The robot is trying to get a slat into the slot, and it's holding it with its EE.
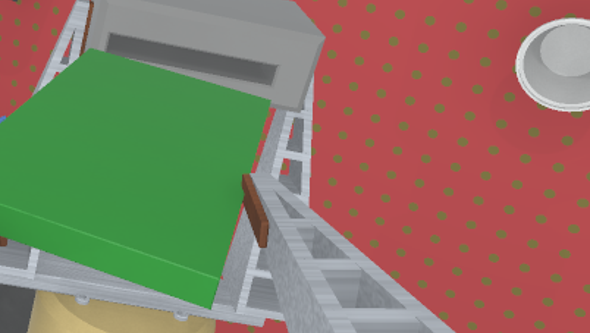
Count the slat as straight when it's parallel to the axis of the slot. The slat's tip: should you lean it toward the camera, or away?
toward
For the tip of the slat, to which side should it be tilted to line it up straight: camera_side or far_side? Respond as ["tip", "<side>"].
["tip", "camera_side"]
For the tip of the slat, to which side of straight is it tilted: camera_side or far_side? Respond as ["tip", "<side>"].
["tip", "far_side"]
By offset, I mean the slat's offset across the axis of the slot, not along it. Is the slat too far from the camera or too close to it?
Too close to the camera, by 4 mm.
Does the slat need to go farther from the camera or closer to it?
Farther from the camera, by 4 mm.
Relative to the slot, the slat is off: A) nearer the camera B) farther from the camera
A
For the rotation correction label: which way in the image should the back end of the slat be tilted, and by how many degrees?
Right, 15°
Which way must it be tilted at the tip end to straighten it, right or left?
left
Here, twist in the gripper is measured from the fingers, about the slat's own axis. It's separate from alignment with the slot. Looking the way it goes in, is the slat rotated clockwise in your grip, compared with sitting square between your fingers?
Yes
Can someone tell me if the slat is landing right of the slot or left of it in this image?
It's landing left of it.
